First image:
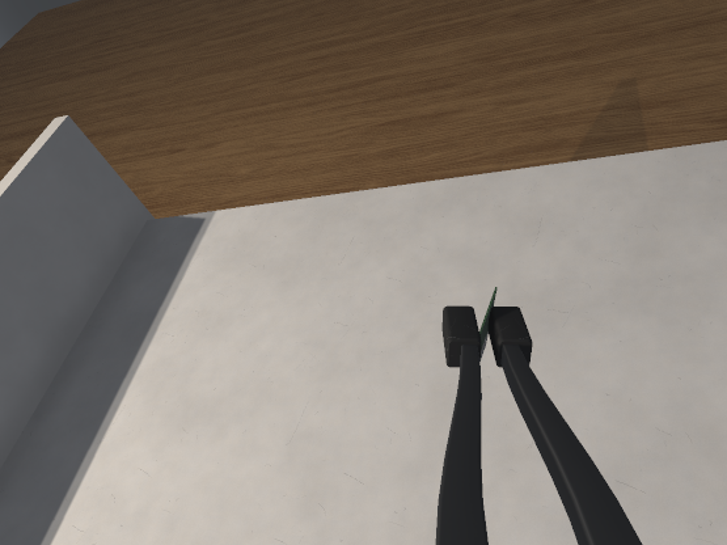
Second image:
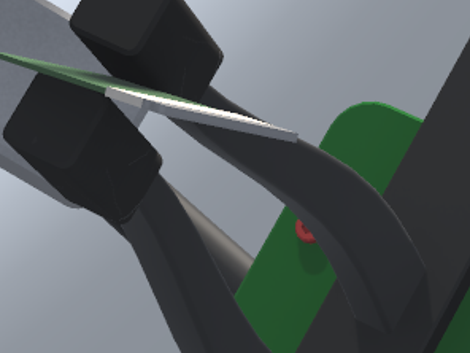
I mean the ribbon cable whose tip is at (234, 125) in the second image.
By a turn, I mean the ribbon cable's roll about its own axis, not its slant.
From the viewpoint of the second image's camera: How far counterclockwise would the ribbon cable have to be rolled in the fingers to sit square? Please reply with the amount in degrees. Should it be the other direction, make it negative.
-20.7
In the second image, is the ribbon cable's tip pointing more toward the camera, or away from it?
Toward
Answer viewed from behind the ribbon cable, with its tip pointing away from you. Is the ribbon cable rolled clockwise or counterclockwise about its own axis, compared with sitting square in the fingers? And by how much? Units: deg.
20.7° clockwise
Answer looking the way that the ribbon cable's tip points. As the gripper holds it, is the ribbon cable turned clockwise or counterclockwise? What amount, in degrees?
20.7° clockwise
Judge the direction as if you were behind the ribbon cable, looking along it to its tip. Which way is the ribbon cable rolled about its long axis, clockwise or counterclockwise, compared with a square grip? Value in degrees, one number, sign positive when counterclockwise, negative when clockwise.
-20.7
